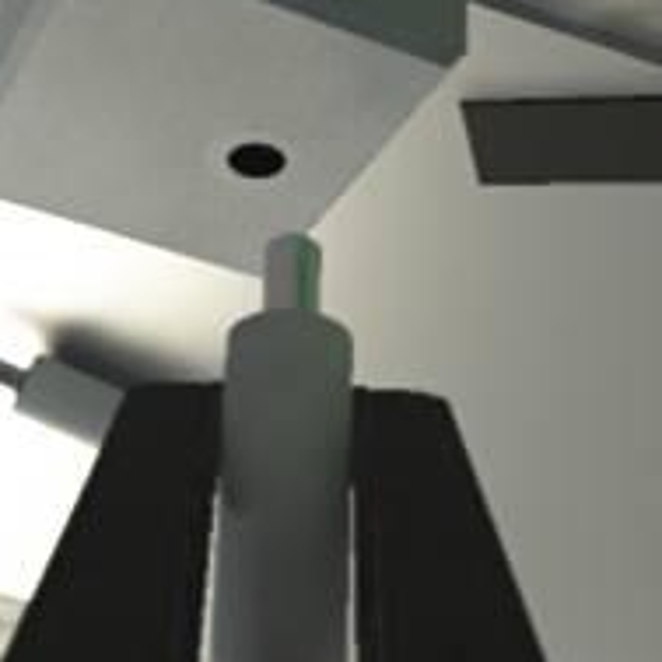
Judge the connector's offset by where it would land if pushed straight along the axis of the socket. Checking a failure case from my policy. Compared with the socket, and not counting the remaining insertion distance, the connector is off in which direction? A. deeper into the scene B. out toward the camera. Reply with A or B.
A

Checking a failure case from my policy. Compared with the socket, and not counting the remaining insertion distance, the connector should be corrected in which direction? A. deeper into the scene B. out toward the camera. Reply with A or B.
B

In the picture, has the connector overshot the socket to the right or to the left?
It has overshot to the right.

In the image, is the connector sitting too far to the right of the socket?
Yes
